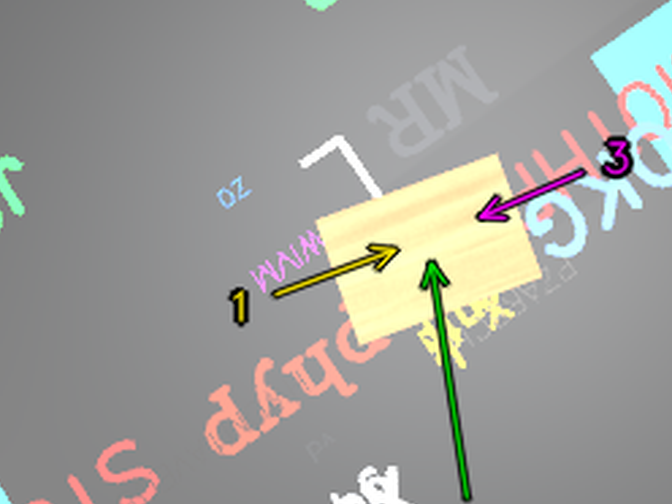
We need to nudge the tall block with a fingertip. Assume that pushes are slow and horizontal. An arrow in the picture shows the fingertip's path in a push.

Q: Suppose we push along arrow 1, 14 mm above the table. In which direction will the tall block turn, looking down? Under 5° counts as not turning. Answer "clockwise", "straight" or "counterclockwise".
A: straight
